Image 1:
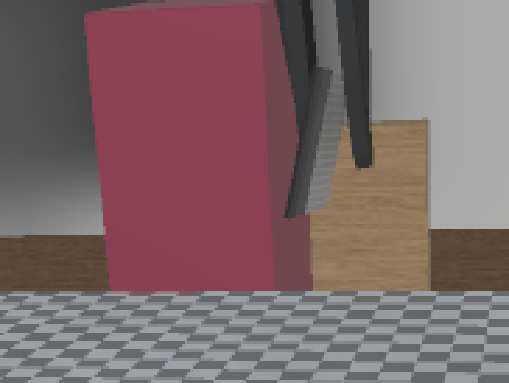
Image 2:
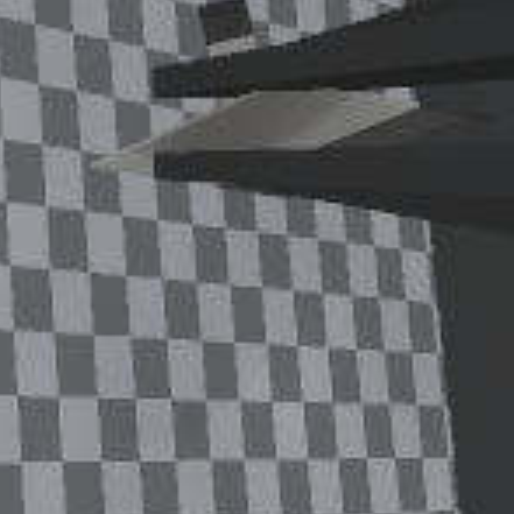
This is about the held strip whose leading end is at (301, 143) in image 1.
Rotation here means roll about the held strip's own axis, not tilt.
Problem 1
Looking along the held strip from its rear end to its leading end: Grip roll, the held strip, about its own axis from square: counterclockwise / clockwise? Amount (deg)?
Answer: 20 degrees counterclockwise
